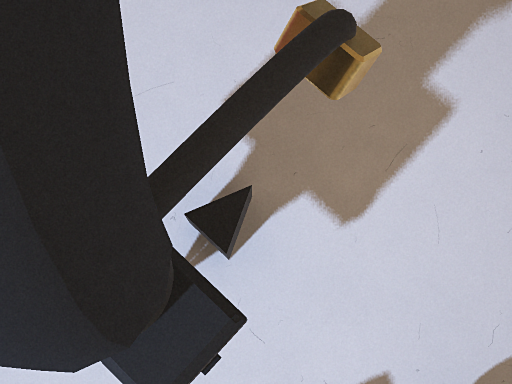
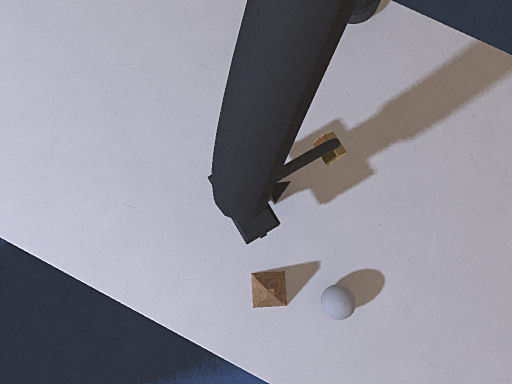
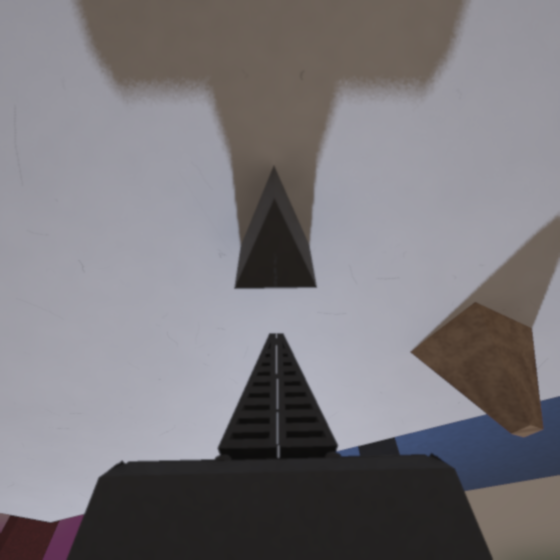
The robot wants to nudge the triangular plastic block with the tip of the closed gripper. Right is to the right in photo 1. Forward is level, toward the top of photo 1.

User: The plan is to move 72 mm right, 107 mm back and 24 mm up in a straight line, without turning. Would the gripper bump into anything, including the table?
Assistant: Yes.
